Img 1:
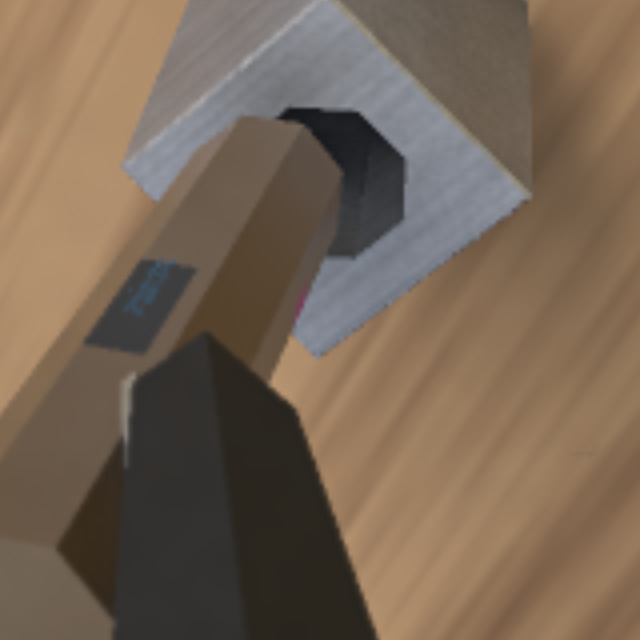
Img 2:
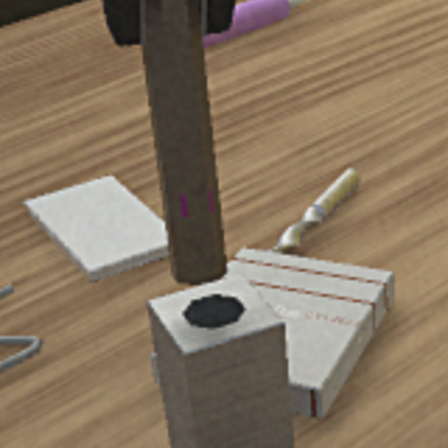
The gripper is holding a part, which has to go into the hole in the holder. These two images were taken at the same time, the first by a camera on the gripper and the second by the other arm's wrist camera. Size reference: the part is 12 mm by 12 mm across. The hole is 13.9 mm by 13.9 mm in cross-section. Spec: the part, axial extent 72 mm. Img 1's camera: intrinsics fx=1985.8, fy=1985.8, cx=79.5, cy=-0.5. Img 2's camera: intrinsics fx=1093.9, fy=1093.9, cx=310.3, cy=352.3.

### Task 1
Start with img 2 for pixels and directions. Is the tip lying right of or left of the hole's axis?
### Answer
left

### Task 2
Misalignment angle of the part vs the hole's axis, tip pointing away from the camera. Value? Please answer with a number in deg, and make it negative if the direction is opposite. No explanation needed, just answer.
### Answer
-9

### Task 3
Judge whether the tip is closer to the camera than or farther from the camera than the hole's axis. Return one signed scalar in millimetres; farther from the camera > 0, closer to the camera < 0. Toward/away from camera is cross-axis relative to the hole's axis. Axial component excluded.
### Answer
4.3
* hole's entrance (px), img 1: (321, 183)
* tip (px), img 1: (266, 190)
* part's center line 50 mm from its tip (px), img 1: (112, 453)
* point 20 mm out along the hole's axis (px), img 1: (299, 300)
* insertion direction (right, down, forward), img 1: [0.20, -0.36, 0.91]
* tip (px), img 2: (199, 274)
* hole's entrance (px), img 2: (214, 311)
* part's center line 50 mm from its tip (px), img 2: (173, 54)
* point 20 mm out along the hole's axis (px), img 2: (204, 235)
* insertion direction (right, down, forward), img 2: [0.05, 0.81, 0.58]
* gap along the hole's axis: 7.6 mm
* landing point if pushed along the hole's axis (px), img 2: (203, 302)
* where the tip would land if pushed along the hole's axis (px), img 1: (276, 150)
